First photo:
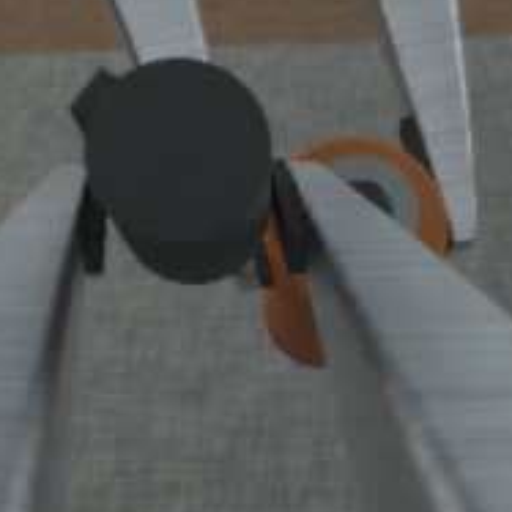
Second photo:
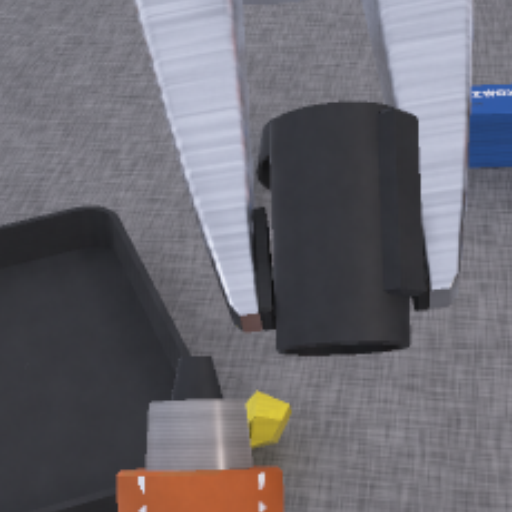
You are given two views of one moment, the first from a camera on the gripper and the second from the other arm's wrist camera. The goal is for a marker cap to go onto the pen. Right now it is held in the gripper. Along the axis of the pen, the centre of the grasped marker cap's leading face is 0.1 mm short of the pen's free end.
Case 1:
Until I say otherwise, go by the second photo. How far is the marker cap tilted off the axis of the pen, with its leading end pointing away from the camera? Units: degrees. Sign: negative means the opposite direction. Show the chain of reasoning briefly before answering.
Leading end at x=342, y=350
20 mm back along its center line: x=337, y=197
If it were straight, that would be at x=337, y=197
The difference has a component of 0.0 px closer to the camera
At about 1.88 px/mm, that's 0.0 / 1.88 = 0.0 mm
Its tail end leans asin(0.0 / 20) = 0° that way
Answer: 0
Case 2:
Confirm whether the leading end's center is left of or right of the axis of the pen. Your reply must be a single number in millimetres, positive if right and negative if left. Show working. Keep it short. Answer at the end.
Leading end at x=342, y=350, pen at x=195, y=357
Gap along the axis ≈ 0.1 mm
Pushed straight on, it lands at x=342, y=351
Its miss has a component of 147.1 px right
Scale that way ≈ 7.66 px/mm
Offset = 147.1 / 7.66 = 19.2 mm
Answer: 19.2
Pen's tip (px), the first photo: x=366, y=199
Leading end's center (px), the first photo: x=193, y=208
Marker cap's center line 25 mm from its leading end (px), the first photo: x=179, y=159
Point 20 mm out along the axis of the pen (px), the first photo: x=382, y=159
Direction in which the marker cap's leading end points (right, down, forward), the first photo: [0.14, 0.33, 0.93]
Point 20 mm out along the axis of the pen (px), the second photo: x=191, y=208
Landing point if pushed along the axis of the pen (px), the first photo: x=193, y=208
